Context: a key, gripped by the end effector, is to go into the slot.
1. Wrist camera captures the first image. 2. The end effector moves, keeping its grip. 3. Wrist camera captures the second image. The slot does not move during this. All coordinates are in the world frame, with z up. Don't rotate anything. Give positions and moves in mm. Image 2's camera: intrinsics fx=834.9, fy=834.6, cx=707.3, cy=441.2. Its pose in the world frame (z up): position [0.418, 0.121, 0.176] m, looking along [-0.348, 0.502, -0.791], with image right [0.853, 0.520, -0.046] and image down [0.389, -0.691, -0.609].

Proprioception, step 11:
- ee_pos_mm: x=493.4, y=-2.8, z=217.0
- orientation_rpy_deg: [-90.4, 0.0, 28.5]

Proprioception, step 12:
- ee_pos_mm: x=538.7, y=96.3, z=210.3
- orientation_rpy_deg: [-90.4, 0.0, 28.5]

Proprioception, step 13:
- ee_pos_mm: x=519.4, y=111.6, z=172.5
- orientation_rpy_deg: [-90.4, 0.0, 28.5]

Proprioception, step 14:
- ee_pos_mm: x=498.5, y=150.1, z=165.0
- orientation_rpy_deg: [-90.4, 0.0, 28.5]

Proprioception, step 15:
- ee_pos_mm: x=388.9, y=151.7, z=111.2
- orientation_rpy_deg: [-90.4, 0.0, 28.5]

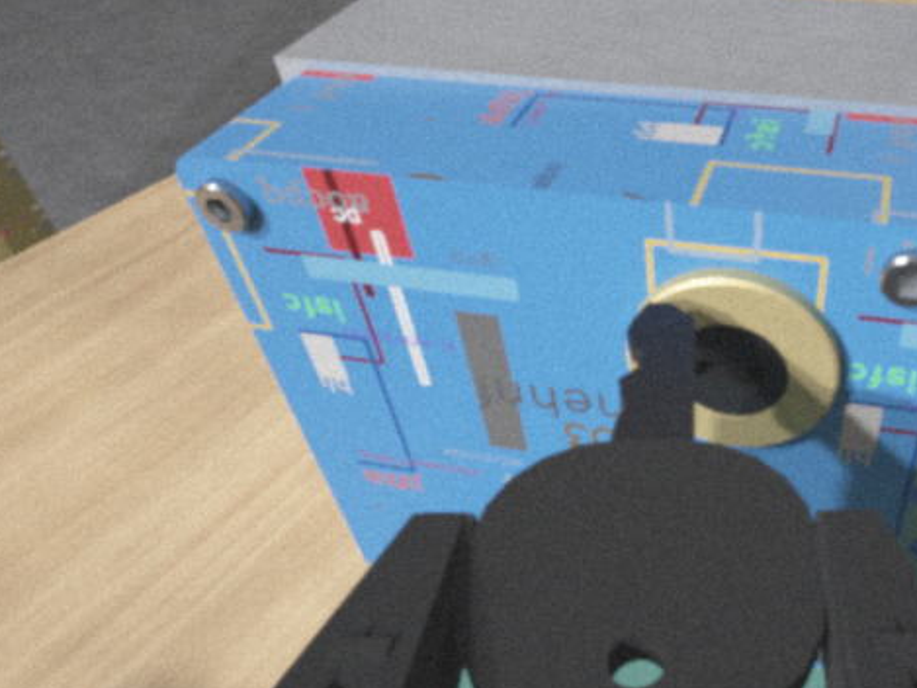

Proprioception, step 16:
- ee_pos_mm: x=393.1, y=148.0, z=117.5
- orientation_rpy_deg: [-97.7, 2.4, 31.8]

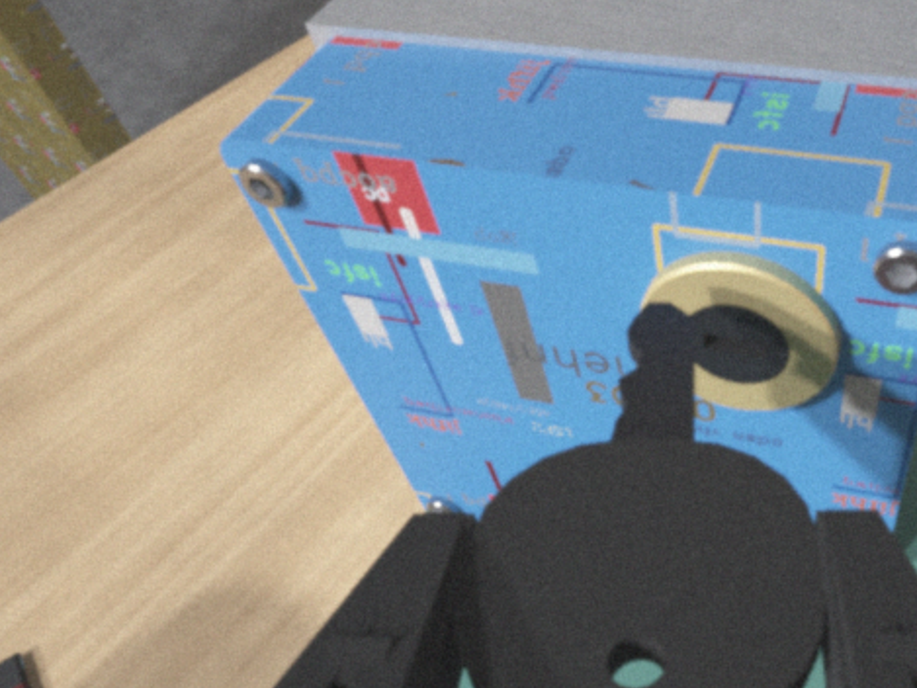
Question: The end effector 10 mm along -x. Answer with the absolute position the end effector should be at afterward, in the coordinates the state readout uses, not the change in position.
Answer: x=383.1, y=148.0, z=117.5
